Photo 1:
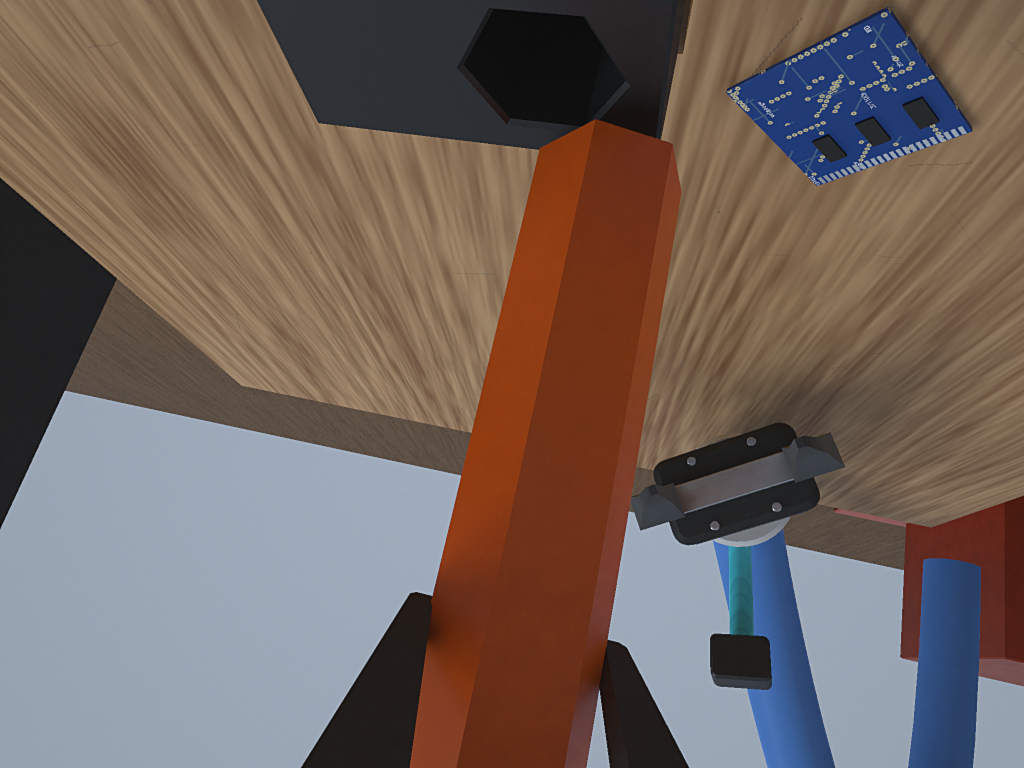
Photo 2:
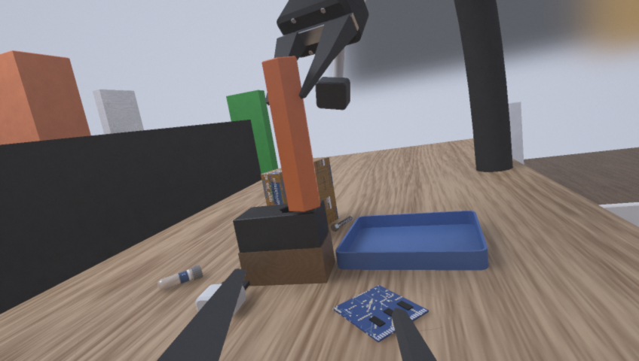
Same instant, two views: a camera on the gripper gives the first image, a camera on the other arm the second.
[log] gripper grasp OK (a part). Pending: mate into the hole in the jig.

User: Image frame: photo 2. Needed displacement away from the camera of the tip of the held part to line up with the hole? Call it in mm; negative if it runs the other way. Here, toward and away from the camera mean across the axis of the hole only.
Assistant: 22.8

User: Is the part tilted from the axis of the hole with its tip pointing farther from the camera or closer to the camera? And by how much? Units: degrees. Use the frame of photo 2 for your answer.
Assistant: 2° farther

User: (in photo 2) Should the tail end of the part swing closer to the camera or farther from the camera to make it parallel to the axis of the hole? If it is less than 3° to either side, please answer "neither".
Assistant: neither

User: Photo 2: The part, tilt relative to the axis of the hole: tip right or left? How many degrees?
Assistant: 0°

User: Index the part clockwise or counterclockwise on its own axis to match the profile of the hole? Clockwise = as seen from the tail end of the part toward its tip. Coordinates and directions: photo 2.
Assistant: counterclockwise

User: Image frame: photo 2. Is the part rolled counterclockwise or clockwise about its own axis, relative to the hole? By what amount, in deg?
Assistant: 18° clockwise
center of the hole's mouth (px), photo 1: (541, 76)
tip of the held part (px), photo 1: (612, 167)
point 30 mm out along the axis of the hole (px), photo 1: (508, 201)
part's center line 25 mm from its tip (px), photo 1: (591, 268)
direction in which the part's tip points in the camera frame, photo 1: [0.21, -0.93, 0.30]
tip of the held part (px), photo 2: (305, 206)
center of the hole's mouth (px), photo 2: (295, 207)
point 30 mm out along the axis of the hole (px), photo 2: (290, 178)
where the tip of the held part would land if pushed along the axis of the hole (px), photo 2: (306, 211)
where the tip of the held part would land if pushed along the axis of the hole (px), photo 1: (616, 148)
